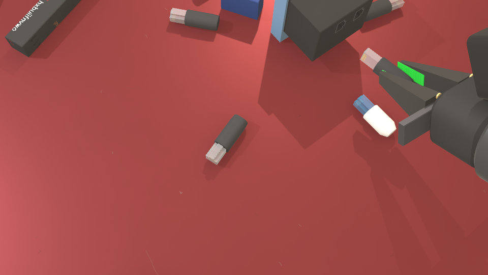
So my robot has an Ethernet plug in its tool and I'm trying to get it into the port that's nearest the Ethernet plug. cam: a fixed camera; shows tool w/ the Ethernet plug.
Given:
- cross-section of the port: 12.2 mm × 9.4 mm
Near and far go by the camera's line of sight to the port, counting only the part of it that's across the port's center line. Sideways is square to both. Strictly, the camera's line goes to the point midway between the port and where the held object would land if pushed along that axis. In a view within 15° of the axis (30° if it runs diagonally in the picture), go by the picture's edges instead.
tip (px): (364, 53)
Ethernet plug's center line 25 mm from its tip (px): (387, 71)
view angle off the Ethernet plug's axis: 81°
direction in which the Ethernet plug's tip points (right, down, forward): [-0.74, -0.63, 0.23]
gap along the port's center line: 32 mm
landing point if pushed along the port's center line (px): (339, 28)
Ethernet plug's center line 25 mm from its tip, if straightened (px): (384, 73)
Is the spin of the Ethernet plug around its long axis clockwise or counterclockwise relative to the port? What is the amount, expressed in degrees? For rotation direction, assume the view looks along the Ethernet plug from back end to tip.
Can't tell exactly from this view: probably between 15° clockwise and 18° counterclockwise. A closer look or another angle would help.
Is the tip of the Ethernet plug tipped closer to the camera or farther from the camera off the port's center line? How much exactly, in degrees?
closer, 6°
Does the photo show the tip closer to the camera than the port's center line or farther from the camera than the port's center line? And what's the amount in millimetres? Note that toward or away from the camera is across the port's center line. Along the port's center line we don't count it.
Hard to tell from this view: probably between 2 mm closer and 9 mm farther. A closer look or another angle would help.
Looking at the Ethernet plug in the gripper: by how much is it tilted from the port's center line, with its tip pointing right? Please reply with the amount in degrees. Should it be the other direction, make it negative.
-8
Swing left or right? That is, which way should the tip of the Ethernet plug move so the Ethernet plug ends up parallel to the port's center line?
right
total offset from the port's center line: 3 mm
